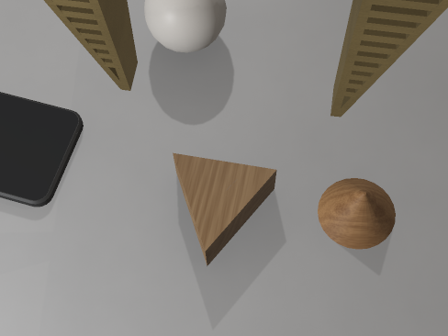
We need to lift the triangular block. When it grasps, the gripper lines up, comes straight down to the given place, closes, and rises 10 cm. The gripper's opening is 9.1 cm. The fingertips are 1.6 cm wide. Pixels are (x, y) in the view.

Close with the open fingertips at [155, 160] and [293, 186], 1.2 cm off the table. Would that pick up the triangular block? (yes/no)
yes
